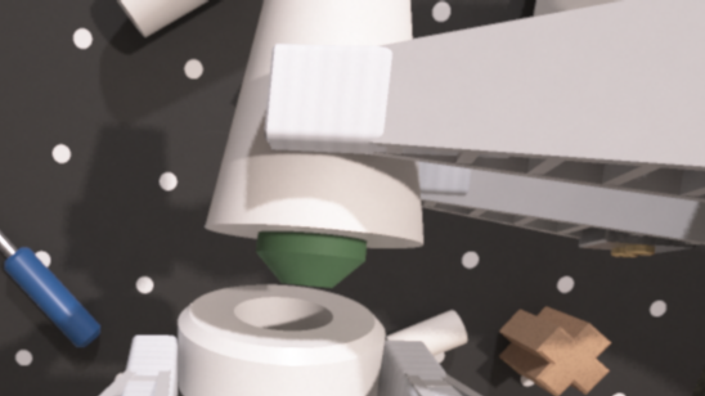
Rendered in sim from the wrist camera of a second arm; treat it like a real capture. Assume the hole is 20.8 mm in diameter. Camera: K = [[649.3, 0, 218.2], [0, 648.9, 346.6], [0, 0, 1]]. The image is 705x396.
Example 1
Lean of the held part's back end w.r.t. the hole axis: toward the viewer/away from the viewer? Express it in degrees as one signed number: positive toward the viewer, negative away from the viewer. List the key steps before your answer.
If it were straight, the held part would be seen about 73° from end-on
It's seen about 90° from end-on
Its back end leans 90 - 73 = 17° away from the viewer, so its tip points toward the viewer
=> -17

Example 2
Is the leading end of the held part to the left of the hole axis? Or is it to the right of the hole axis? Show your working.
Tip at [306, 285], hole at [283, 312]
Gap along the axis ≈ 9.2 mm
Pushed straight in, it lands at [302, 330]
Its miss has a component of 20.8 px to the right
Scale that way ≈ 4.94 px/mm
Offset = 20.8 / 4.94 = 4.2 mm
=> Right

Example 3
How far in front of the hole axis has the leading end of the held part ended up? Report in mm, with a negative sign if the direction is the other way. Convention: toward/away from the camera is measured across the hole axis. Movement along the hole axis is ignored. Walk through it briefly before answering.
Tip at [306, 285], hole at [283, 312]
Gap along the axis ≈ 9.2 mm
Pushed straight in, it lands at [302, 330]
Its miss has a component of 16.0 px toward the viewer
Scale that way ≈ 1.7 px/mm
Offset = 16.0 / 1.7 = 9.4 mm
=> +9.4

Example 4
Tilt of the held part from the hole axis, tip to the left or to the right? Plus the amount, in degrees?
Left, 1°
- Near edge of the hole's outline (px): [281, 330]
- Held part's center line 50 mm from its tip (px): [335, 13]
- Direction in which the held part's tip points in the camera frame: [-0.09, 0.99, 0.10]
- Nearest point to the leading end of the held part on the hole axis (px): [286, 270]
